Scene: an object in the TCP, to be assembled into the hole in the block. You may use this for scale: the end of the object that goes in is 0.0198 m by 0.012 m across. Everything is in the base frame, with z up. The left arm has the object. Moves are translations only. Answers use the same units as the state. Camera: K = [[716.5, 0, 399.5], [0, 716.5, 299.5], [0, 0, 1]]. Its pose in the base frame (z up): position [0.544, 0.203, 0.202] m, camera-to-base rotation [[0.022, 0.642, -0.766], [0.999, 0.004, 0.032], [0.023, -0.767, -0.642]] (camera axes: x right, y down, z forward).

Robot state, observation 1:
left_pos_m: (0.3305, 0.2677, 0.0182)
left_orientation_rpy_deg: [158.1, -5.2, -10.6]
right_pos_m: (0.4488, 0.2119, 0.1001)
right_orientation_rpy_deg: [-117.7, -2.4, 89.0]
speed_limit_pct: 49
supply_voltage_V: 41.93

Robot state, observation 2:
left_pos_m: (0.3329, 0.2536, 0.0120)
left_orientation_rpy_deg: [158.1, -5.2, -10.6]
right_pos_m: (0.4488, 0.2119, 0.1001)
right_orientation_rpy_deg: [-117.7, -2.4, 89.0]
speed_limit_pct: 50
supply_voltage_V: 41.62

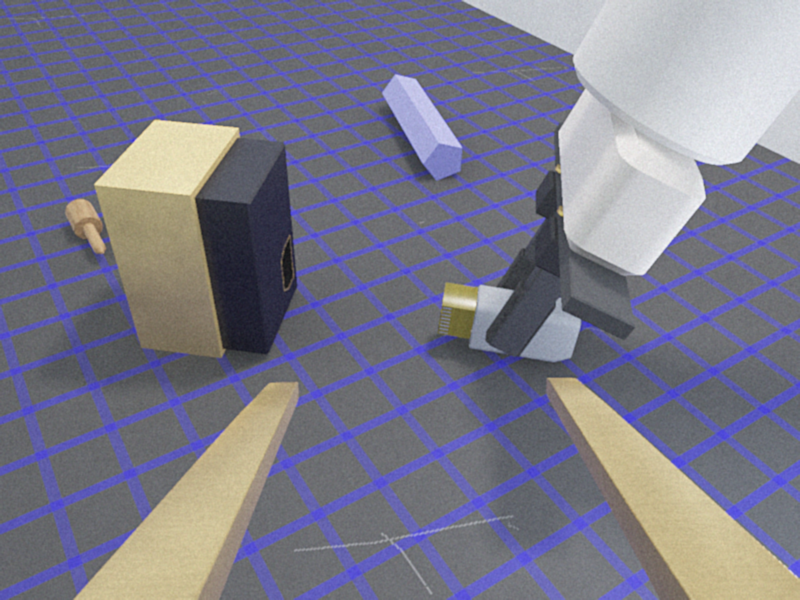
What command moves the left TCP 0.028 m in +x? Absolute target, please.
(0.3609, 0.2536, 0.0120)
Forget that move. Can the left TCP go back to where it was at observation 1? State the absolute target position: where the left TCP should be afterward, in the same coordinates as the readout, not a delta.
(0.3305, 0.2677, 0.0182)
